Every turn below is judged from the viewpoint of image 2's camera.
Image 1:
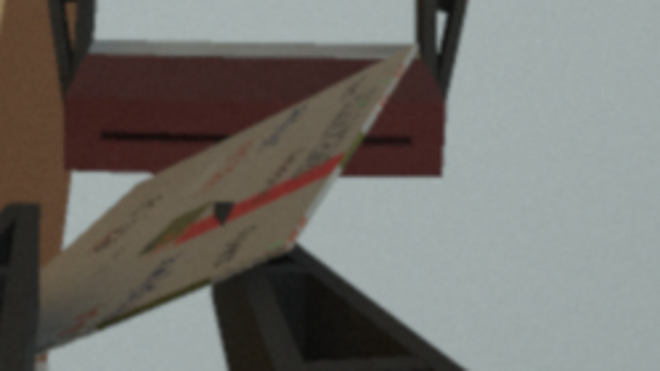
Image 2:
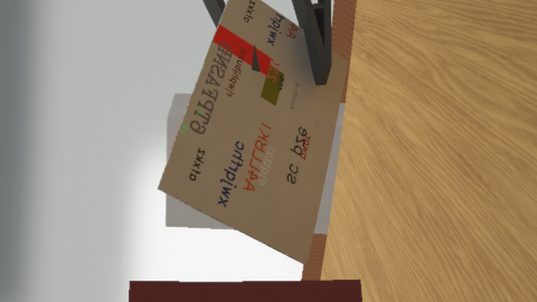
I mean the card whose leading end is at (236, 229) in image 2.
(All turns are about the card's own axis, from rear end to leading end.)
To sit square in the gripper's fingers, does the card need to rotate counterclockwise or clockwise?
counterclockwise

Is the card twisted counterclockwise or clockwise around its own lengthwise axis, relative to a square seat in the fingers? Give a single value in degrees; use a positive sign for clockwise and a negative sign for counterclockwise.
32
